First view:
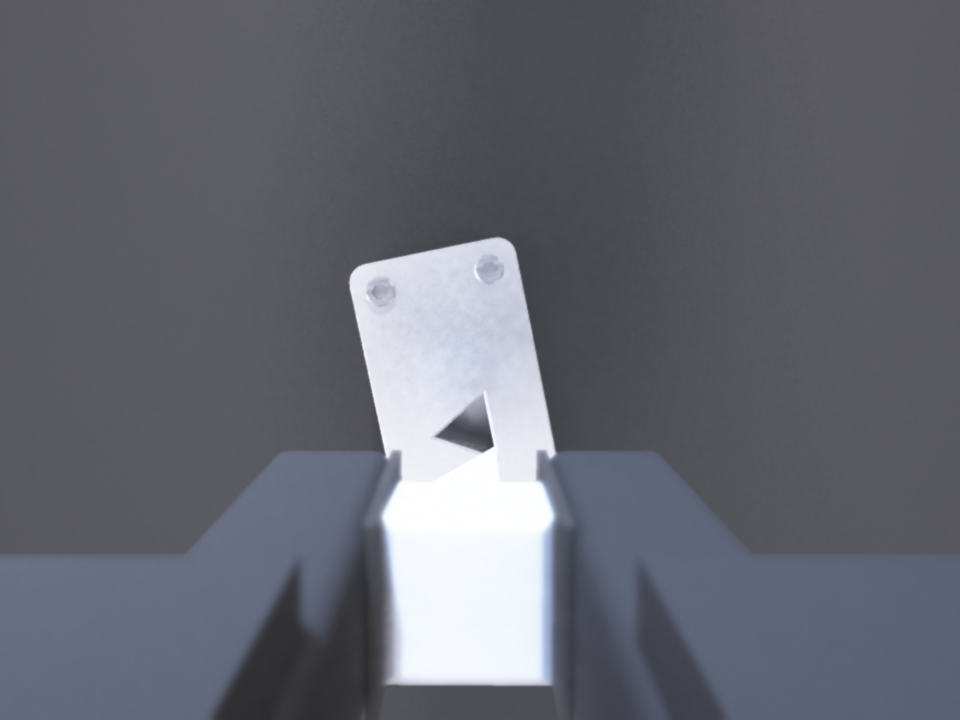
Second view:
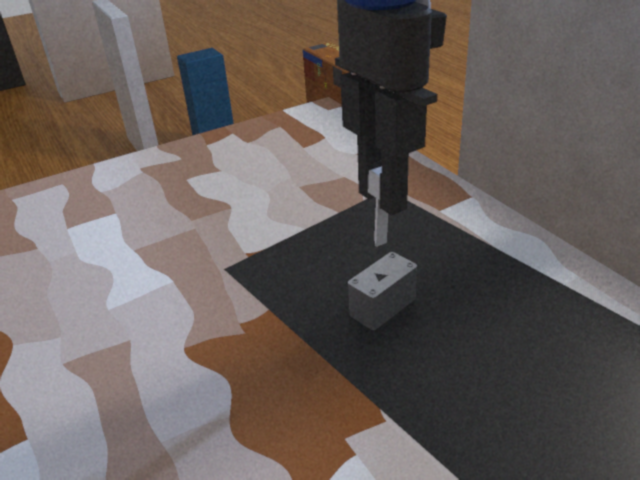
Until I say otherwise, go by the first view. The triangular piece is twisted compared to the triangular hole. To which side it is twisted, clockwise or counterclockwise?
Clockwise

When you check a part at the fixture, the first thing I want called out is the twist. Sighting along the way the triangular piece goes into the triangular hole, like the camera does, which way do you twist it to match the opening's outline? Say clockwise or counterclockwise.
counterclockwise

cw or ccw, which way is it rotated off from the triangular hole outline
cw

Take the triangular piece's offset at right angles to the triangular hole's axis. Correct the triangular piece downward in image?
No

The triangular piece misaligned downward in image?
Yes

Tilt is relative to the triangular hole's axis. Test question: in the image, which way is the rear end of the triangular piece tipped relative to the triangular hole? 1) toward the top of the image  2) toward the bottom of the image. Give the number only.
1

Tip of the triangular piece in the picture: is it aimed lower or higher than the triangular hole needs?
lower

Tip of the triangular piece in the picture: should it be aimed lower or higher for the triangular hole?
higher
